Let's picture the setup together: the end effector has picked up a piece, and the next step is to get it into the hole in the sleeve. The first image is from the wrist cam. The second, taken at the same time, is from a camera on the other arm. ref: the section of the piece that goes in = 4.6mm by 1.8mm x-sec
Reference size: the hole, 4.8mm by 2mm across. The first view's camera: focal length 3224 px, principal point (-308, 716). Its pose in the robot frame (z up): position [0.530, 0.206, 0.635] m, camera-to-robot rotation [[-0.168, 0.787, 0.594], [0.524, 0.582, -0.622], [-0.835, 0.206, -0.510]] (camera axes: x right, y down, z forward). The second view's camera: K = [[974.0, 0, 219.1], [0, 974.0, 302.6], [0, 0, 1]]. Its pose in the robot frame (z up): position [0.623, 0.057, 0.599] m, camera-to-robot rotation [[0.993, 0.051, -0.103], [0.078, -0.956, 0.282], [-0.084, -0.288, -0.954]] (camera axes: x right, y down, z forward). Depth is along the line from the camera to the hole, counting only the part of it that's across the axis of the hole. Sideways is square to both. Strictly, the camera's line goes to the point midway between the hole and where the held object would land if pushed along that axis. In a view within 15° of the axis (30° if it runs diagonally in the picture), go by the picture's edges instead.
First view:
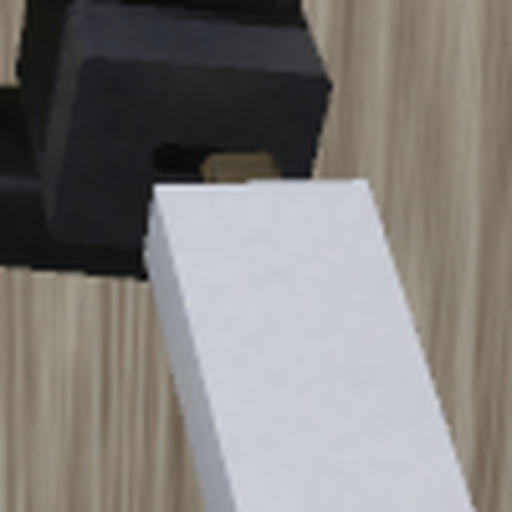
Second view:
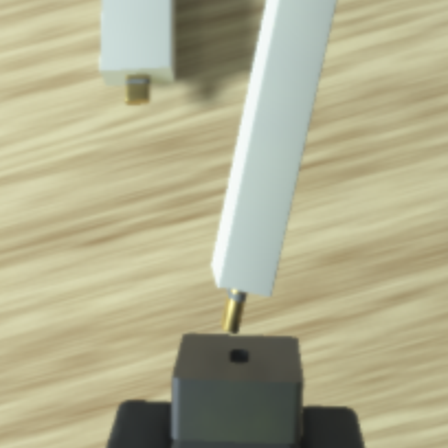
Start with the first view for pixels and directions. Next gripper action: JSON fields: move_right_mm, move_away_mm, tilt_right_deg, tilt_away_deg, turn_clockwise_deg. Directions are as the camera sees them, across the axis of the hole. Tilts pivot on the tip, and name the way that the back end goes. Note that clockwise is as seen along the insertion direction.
{"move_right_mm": -2.8, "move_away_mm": -0.1, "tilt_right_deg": 1, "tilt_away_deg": -11, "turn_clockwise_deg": 5}
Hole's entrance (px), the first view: (189, 160)
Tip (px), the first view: (239, 163)
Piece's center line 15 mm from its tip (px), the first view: (285, 327)
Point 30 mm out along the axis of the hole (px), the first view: (267, 421)
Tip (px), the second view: (229, 328)
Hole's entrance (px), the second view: (239, 356)
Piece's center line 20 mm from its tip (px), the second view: (270, 137)
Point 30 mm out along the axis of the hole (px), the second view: (248, 52)
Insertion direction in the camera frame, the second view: [-0.02, 0.97, 0.25]
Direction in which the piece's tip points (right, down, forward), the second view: [-0.20, 0.96, 0.19]
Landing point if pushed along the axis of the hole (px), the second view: (228, 348)
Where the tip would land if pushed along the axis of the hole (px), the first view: (233, 147)
